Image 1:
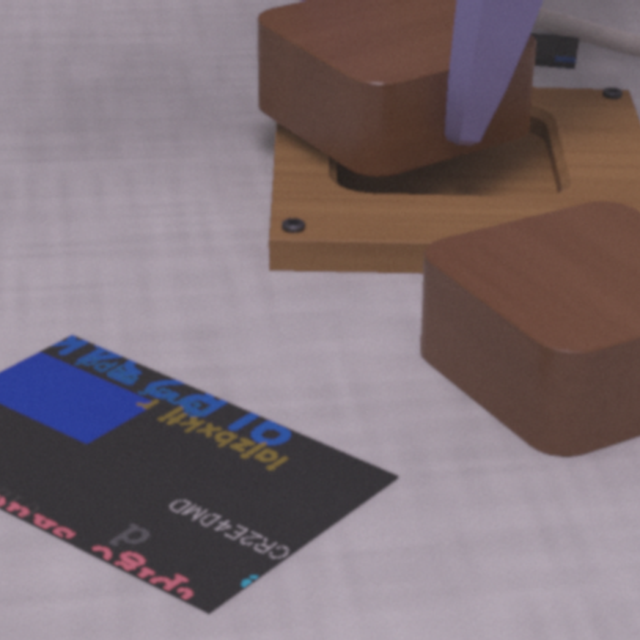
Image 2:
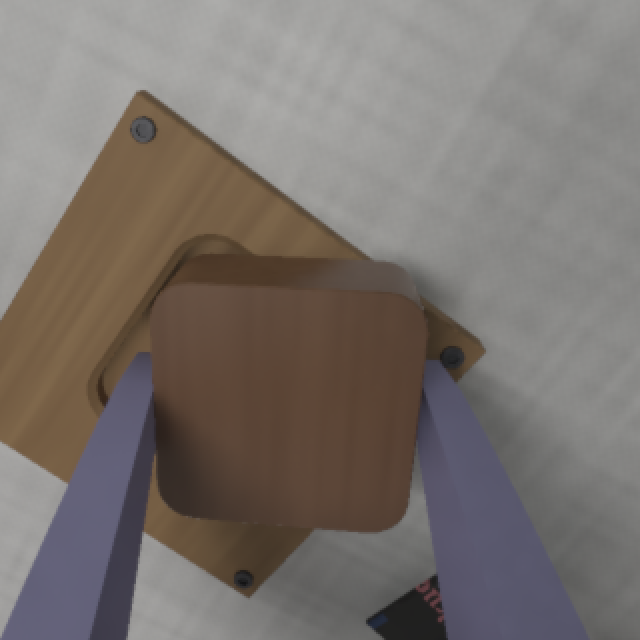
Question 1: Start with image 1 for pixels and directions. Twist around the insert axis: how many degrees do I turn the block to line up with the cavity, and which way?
35°, clockwise
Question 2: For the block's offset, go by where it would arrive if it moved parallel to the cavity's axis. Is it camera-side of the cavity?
No.
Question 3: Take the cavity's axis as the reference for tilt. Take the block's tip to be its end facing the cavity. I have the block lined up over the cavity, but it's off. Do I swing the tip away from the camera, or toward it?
Toward the camera.
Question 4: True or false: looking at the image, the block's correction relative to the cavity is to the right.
True
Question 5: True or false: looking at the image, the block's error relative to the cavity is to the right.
False
